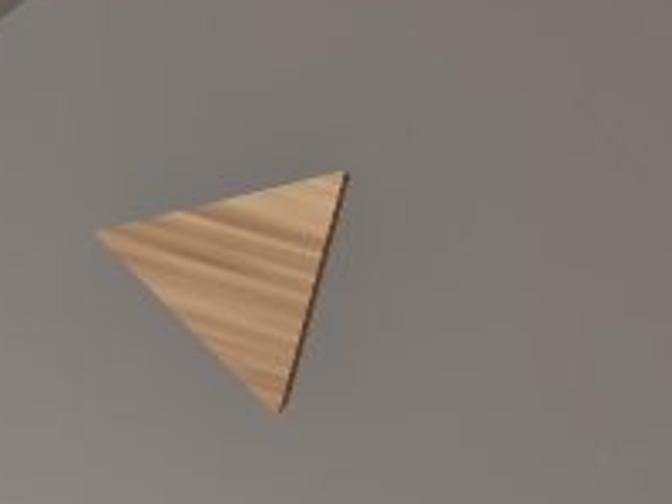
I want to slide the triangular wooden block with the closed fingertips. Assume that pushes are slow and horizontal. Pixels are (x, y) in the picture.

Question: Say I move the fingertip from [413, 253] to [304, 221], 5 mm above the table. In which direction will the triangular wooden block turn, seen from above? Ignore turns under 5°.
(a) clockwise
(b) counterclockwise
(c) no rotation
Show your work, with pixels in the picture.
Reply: In the picture, it goes mostly left.
The center of mass is at [245, 272].
The push's line passes above the center of mass.
Pushing left, above the center of mass, turns it counterclockwise.
Answer: b
